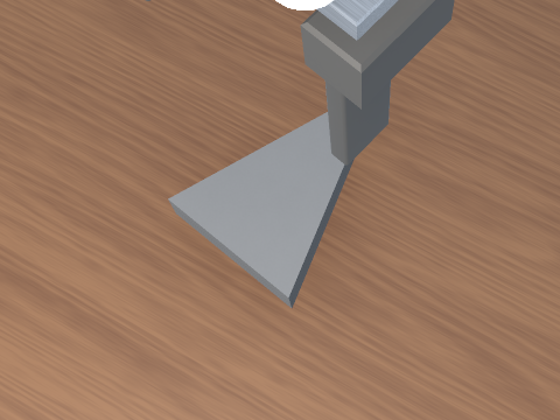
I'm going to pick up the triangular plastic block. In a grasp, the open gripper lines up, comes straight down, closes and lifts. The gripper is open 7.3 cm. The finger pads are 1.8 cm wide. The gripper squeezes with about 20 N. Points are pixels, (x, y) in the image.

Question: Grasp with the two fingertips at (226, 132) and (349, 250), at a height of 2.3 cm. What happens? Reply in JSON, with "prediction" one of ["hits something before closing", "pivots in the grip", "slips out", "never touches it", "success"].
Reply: {"prediction": "never touches it"}
